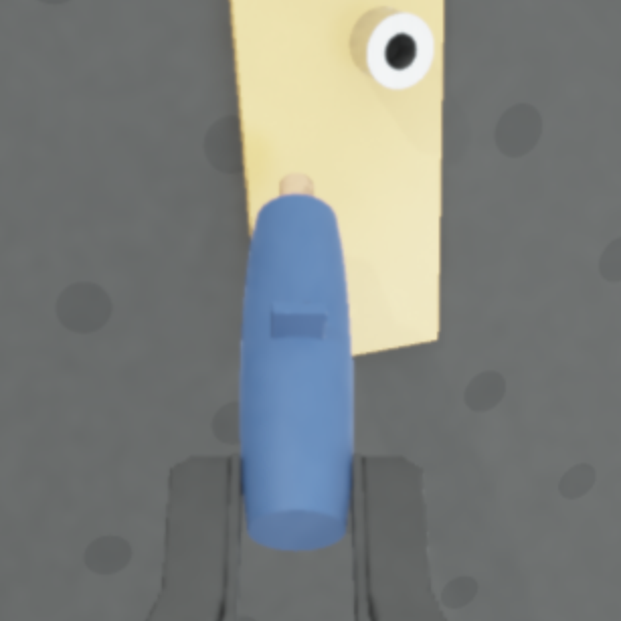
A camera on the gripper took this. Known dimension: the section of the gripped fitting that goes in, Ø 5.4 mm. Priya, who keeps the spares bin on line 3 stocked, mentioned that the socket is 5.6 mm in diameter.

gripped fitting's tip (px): [296, 184]
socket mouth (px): [400, 51]
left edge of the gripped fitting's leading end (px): [279, 182]
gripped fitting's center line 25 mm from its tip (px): [296, 317]
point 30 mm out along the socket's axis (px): [488, 92]
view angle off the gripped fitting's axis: 46°
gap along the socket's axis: 2.8 mm
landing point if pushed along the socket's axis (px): [291, 179]
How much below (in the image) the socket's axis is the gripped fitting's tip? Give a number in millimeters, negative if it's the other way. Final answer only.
17.8
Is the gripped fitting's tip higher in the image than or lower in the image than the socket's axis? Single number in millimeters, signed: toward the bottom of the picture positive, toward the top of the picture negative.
17.8
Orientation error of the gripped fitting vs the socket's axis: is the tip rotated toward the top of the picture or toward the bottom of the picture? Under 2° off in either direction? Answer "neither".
up
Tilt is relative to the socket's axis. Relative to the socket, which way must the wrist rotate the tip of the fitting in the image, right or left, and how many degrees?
Left, 15 degrees
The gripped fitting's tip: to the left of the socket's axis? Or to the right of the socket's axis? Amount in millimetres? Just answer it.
17.3 mm left
